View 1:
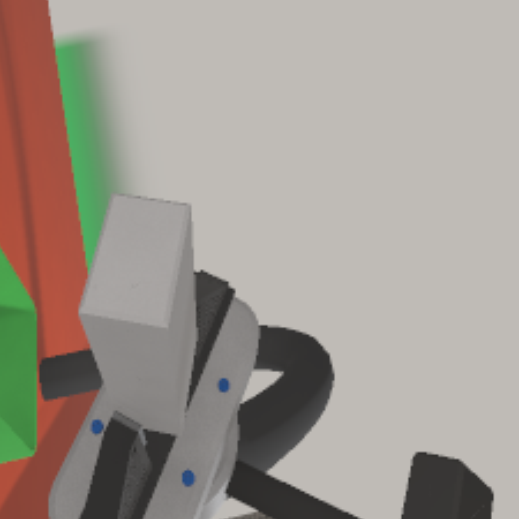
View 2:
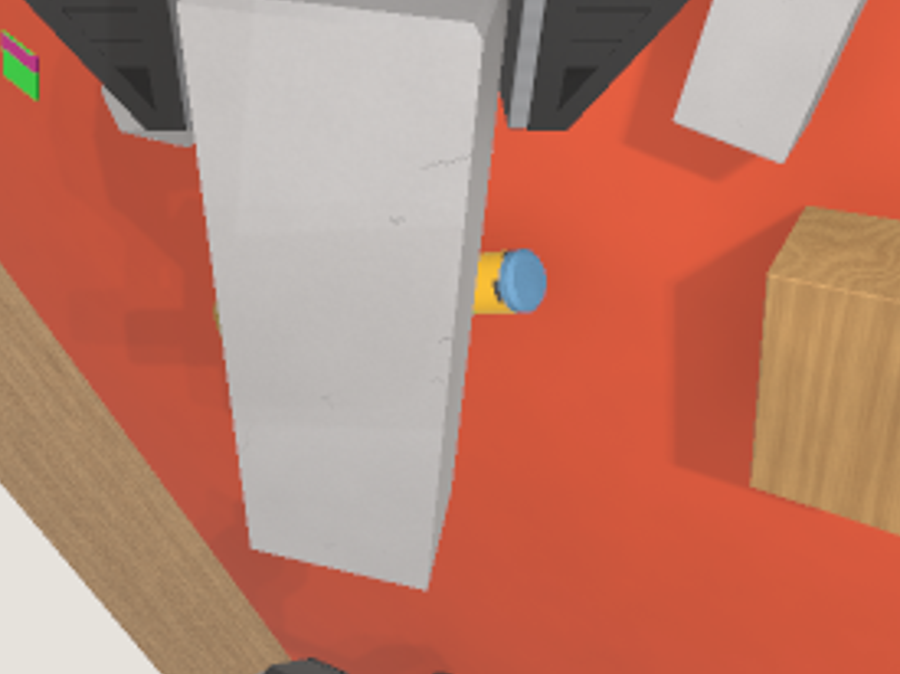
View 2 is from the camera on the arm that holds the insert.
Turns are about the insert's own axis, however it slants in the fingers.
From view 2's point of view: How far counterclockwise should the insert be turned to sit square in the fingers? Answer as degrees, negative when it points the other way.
+15
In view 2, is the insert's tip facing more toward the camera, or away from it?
Away
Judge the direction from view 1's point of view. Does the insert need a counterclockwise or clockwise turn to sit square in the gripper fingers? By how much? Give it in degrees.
Clockwise, 15°
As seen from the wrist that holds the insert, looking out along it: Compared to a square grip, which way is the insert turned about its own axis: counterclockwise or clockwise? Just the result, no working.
Clockwise
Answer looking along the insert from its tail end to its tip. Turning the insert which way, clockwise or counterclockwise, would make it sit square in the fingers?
Counterclockwise
